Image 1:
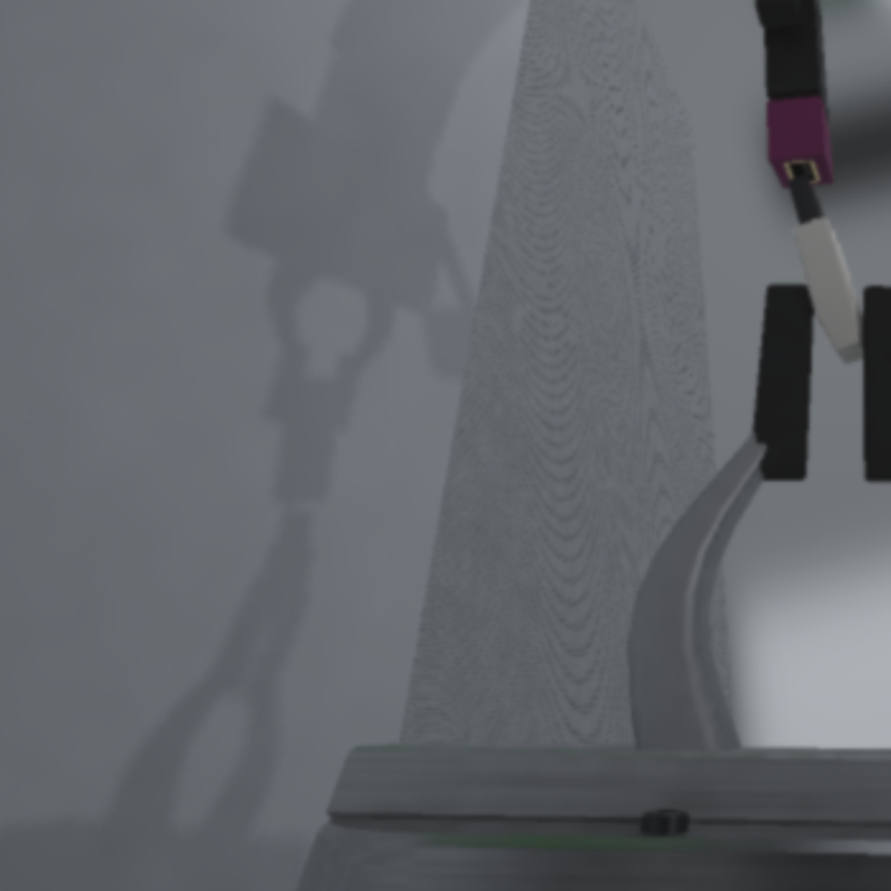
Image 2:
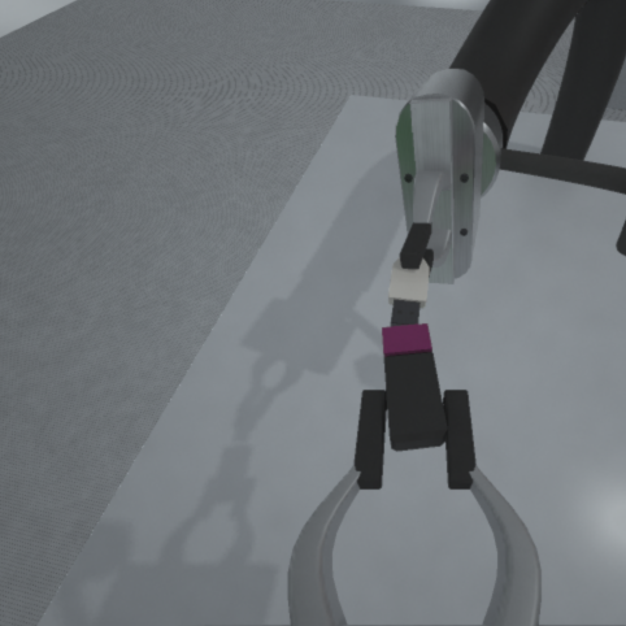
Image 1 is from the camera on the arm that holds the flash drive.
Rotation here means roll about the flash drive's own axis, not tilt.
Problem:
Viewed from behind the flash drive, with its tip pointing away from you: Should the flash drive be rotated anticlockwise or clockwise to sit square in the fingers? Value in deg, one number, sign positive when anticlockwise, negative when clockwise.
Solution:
-11
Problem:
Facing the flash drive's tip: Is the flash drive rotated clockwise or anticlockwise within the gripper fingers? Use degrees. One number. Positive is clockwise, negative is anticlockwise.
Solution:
11
